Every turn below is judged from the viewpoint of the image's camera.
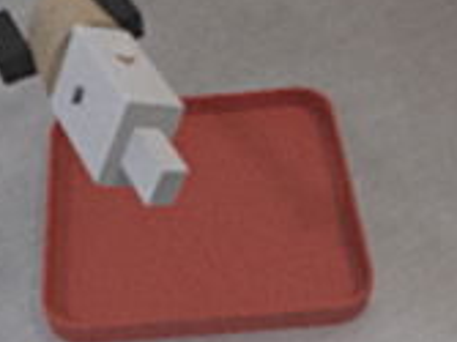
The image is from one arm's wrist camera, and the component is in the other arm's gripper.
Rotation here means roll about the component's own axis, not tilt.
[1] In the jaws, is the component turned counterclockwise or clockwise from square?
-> clockwise
